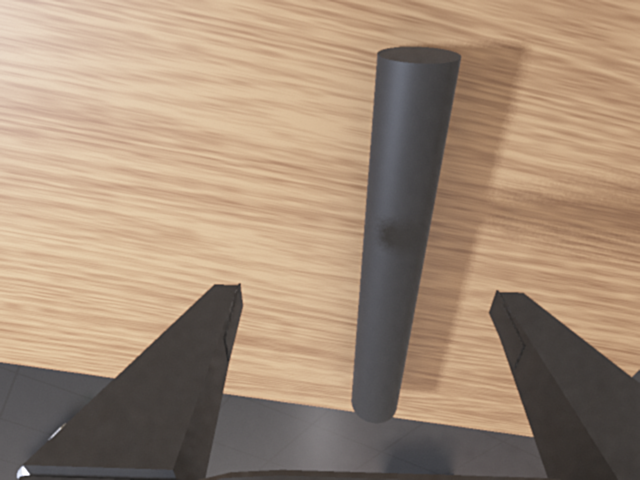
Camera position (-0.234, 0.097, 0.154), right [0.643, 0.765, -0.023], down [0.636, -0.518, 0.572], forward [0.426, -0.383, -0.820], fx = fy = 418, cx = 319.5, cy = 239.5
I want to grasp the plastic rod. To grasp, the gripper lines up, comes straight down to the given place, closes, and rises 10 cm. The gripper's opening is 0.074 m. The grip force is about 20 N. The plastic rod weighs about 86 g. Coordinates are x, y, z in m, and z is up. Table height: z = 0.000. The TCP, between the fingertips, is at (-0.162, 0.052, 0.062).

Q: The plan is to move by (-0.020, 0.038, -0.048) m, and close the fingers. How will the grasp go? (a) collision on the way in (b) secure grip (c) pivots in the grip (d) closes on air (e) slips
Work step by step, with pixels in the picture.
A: Open fingertips: (302, 108) and (523, 113)
Their height above the table: 0.014 m
Way in: clear.
The fingers overlap it by 0.012 m from their tips.
Width at the pads: 0.025 m
Once gripped, the pads press on it about 5° from head-on.
Weight: about 86 g
Center of mass: (390, 277), 0.073 m horizontally from the middle of where it's gripped
The pads can hold that.
Answer: b

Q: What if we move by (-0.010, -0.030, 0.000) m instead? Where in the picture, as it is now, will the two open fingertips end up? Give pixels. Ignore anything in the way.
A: (153, 320) and (389, 327)

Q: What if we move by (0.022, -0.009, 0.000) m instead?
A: (272, 347) and (499, 354)

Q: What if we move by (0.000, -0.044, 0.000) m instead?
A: (152, 355) and (371, 361)

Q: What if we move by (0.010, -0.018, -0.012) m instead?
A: (234, 311) and (447, 317)
